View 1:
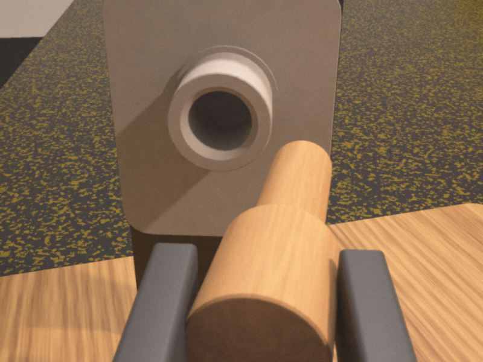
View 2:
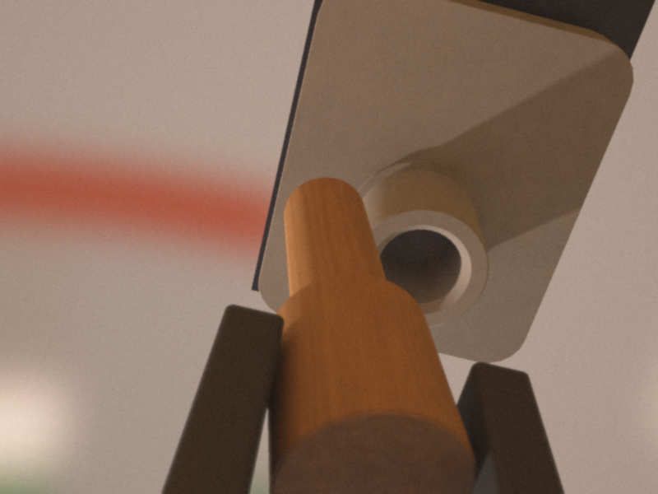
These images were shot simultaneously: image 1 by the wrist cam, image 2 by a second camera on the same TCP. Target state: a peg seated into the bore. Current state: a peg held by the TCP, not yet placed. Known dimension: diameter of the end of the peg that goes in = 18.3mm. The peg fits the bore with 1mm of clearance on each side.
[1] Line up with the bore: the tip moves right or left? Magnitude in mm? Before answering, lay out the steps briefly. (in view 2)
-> Tip at (323, 210), bore at (420, 271)
Gap along the axis ≈ 4.3 mm
Pushed straight in, it lands at (325, 203)
Its miss has a component of 95.6 px left
Scale that way ≈ 4.22 px/mm
Offset = 95.6 / 4.22 = 22.7 mm
Answer: 22.7 mm right

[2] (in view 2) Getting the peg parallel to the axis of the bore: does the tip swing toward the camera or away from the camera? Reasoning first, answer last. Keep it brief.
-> Tip at (323, 210)
50 mm back along its center line: (347, 339)
If it were straight, that would be at (305, 330)
The difference has a component of 10.5 px away from the camera
At about 5.01 px/mm, that's 10.5 / 5.01 = 2.1 mm
Its back end leans asin(2.1 / 50) = 2° that way, so its tip points toward the camera
Answer: away

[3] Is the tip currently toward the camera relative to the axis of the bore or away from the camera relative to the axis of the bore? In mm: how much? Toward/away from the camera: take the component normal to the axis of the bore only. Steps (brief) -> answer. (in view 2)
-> View 2: tip at (323, 210), bore at (420, 271)
View 1: tip at (302, 165), bore at (219, 124)
Let g be the gap along the axis, d the offset away from view 2's camera, and s the offset to the right in view 2
s ≈ -22.6 mm
In view 2 it looks -15.9 mm out along the axis: 0.48 g + 0.87 d + 0.12 s = -15.9
In view 1 it looks 5.6 mm out along the axis: 0.36 g - 0.81 d + 0.46 s = 5.6
Solving: g = 4.6 mm, d = -17.7 mm
Answer: 17.7 mm toward

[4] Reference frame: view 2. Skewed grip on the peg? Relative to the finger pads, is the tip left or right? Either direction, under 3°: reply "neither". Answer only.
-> left
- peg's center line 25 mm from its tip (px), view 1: (293, 203)
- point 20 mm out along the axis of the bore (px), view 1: (212, 149)
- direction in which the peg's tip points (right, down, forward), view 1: [0.20, -0.43, 0.88]
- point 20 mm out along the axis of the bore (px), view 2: (425, 314)
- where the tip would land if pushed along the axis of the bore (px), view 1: (302, 159)
